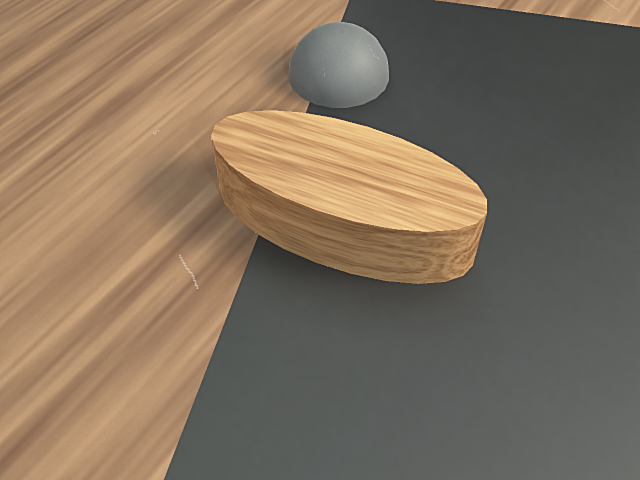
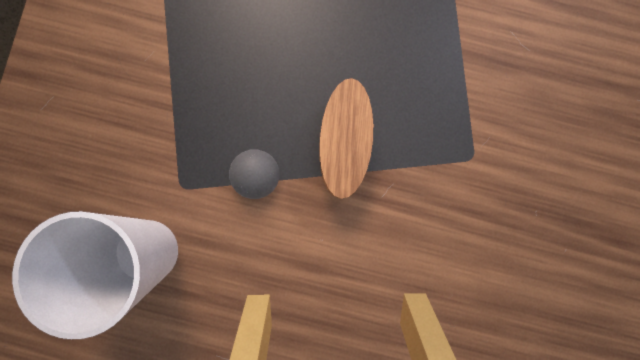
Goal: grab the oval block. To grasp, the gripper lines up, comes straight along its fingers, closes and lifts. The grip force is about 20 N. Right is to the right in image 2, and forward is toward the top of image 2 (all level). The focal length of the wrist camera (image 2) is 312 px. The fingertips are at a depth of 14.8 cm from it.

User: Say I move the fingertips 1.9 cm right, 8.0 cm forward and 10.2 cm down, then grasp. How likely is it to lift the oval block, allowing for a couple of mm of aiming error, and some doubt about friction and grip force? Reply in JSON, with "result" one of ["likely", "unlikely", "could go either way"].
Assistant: {"result": "could go either way"}

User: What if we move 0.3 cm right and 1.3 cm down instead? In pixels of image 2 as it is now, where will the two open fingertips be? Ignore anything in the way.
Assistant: (279, 299) and (399, 298)

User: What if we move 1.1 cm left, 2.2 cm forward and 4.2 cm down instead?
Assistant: (263, 246) and (364, 245)

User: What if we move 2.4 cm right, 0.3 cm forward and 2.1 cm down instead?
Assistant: (320, 289) and (433, 288)

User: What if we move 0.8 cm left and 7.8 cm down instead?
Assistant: (274, 269) and (360, 269)

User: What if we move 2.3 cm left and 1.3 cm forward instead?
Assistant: (223, 281) and (353, 280)

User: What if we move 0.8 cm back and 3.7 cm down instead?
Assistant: (279, 300) and (384, 299)

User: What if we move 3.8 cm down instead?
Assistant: (280, 285) and (383, 284)
